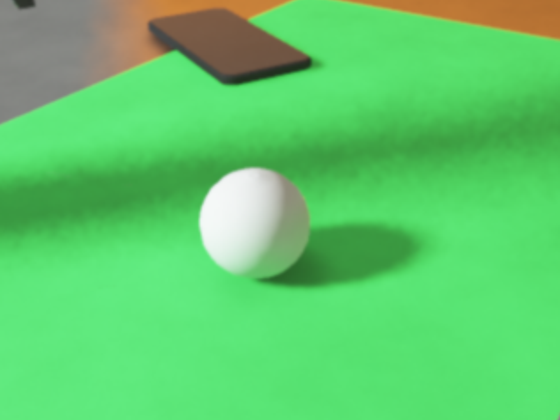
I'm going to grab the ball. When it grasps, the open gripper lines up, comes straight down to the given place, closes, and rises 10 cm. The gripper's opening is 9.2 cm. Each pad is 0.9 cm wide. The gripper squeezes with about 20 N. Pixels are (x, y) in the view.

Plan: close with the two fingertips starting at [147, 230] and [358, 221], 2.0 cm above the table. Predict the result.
It's held firmly, and lifts cleanly.
